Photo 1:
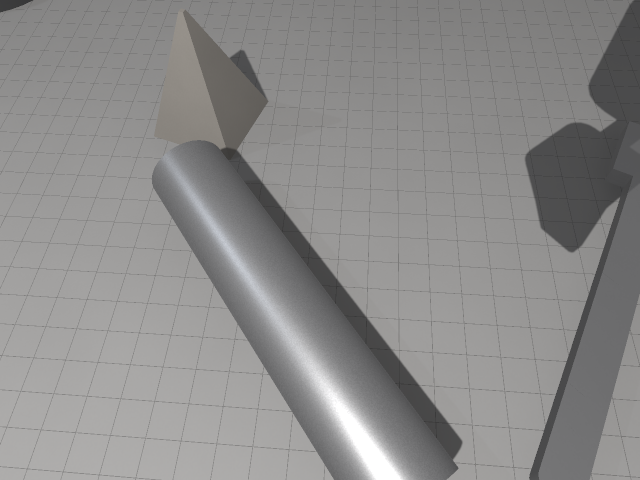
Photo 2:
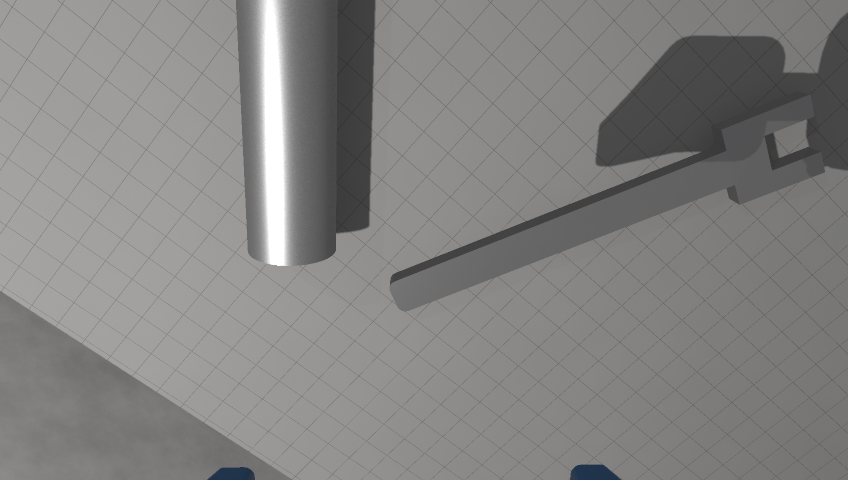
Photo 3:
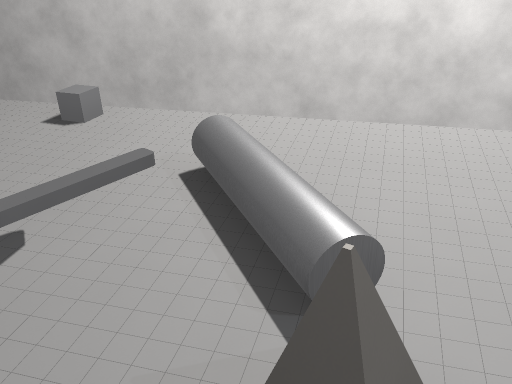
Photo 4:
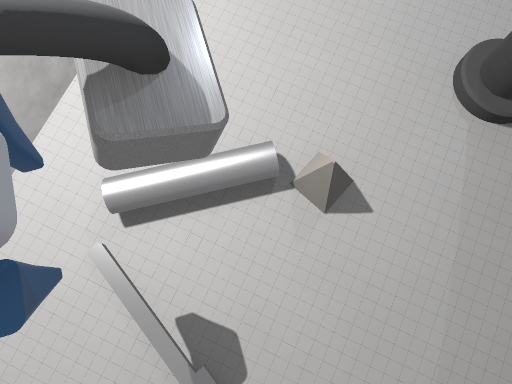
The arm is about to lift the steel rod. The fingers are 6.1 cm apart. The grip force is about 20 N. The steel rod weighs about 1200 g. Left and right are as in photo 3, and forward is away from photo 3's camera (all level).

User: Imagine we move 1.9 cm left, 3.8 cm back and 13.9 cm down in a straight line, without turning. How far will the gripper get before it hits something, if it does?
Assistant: All the way
